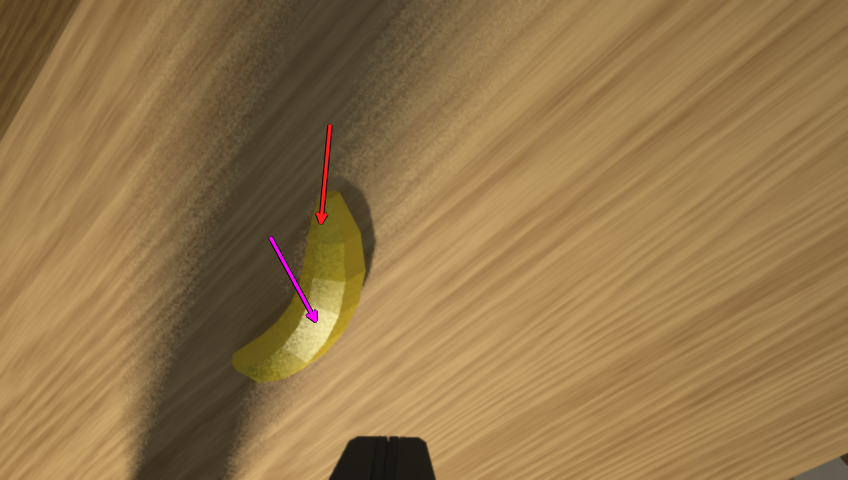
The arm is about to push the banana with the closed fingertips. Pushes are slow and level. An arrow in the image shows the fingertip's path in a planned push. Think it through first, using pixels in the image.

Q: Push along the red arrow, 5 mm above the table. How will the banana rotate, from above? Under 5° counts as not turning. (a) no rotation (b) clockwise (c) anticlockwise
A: Center of mass: (308, 311)
Path: (329, 125) to (320, 222)
Looking along the push, its line passes 1 mm left of the center of mass.
That leaves almost no lever to turn it.
Answer: a
